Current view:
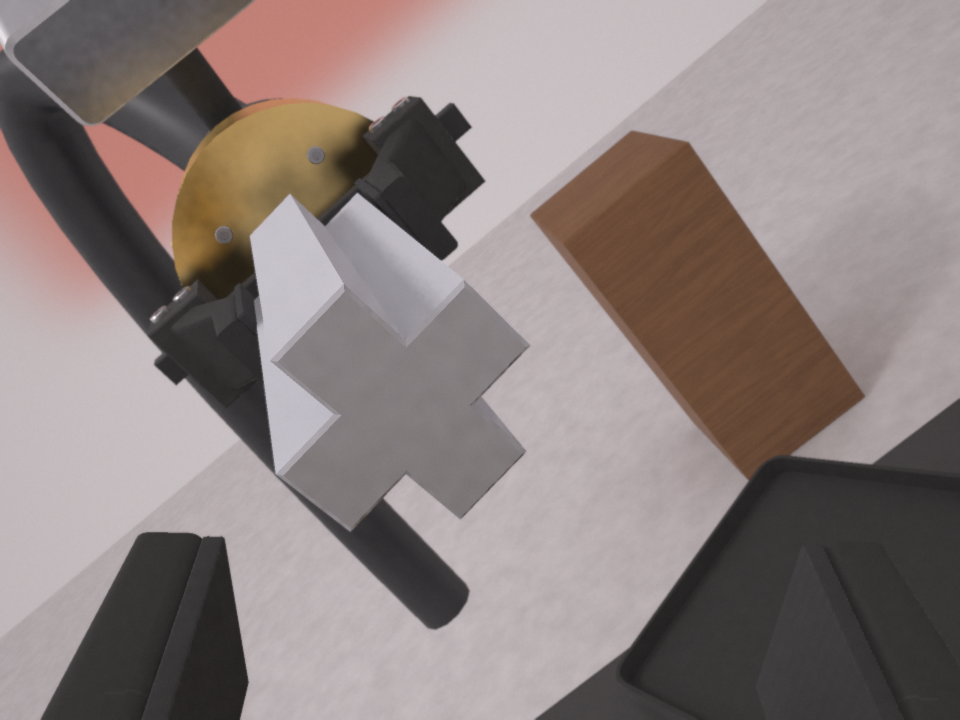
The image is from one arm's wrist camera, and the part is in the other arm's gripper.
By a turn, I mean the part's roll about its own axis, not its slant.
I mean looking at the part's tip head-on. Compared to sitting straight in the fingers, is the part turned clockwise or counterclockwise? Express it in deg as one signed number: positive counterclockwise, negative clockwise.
5.1
